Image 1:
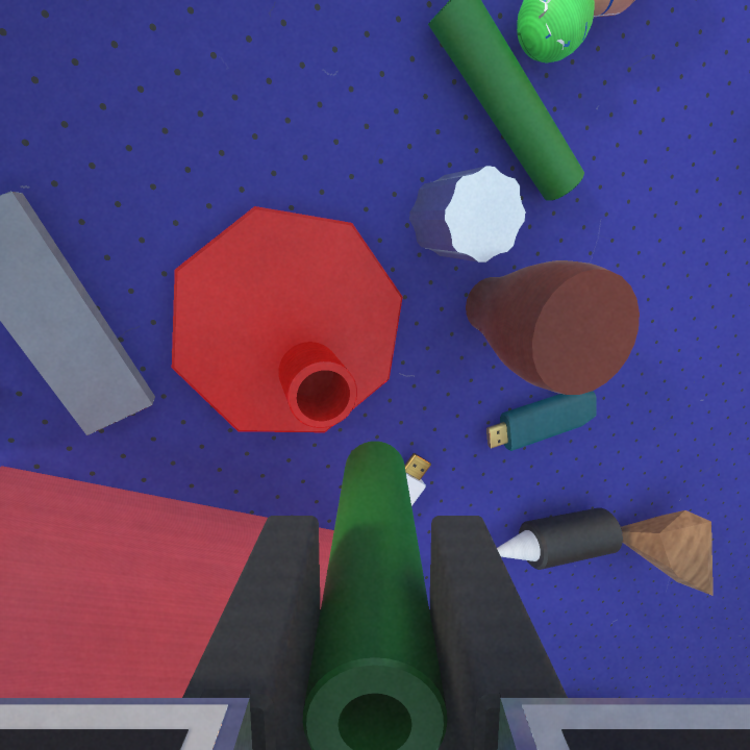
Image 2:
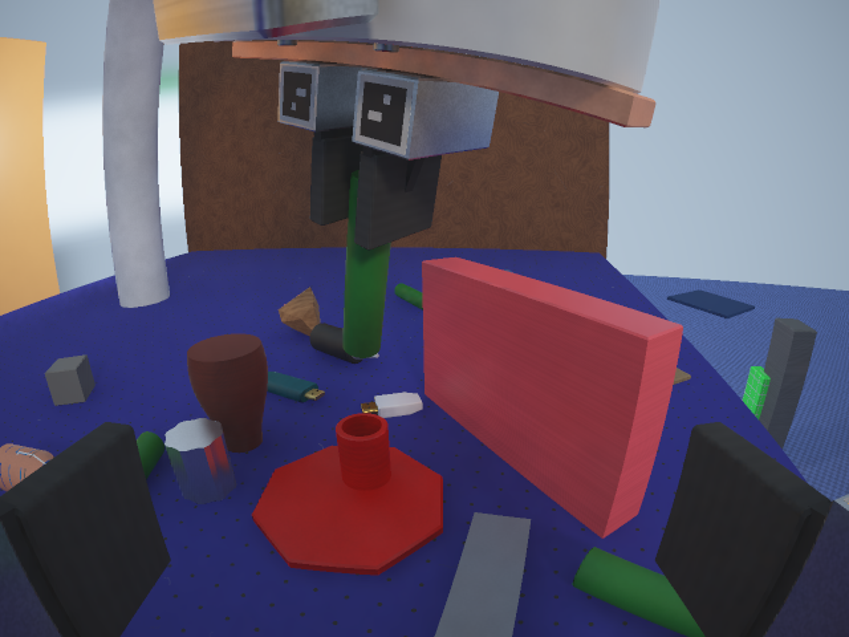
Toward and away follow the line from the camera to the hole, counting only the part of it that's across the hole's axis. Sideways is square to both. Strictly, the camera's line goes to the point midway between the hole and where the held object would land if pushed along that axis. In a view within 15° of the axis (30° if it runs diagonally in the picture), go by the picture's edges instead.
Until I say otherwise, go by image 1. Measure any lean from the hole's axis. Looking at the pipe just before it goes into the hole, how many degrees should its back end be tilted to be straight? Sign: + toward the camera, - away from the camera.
-15°

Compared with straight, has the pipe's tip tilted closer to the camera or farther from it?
Farther from the camera.

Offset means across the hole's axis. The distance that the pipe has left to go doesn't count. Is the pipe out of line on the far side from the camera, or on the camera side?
On the far side from the camera, 9.7 mm.

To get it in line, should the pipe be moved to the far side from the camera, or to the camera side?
To the camera side, 9.7 mm.

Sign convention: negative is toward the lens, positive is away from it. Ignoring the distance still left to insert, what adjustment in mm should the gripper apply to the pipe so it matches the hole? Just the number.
-9.7

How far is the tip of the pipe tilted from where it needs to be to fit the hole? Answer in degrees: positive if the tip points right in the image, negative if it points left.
+12°

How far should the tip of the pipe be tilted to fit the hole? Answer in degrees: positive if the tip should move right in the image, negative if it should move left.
-12°

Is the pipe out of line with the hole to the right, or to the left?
right
